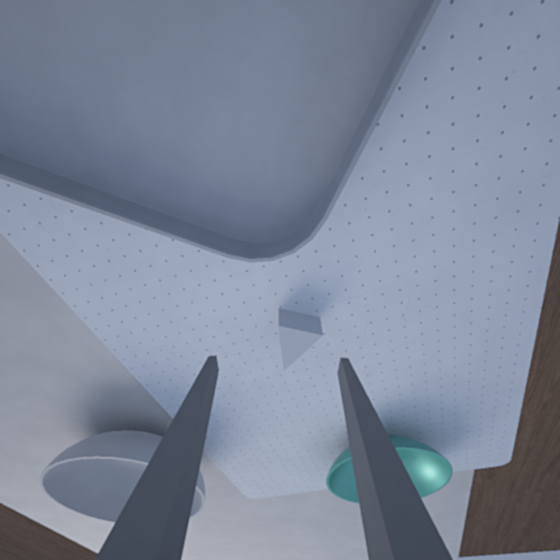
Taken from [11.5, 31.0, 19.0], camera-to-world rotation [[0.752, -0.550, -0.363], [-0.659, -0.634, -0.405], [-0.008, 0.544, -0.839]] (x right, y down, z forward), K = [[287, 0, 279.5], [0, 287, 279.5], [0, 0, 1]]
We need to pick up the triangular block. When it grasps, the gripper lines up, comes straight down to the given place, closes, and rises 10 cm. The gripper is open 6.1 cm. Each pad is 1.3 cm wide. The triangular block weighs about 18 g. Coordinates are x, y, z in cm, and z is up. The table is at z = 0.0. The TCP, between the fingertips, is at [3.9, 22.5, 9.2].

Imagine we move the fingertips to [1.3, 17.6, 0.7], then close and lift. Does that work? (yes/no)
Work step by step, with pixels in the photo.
Open fingertips: [259, 328] and [331, 329]
Their height above the table: 0.7 cm
Way in: clear.
The fingers overlap it by 1.5 cm from their tips.
Width at the pads: 3.5 cm
Once gripped, the pads press on it about 5° from head-on.
Weight: about 18 g
Center of mass: [294, 335], 0.6 cm horizontally from the middle of where it's gripped
The pads can hold that.
Answer: yes

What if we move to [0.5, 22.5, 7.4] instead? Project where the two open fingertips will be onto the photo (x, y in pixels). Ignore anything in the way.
[185, 365] and [287, 366]
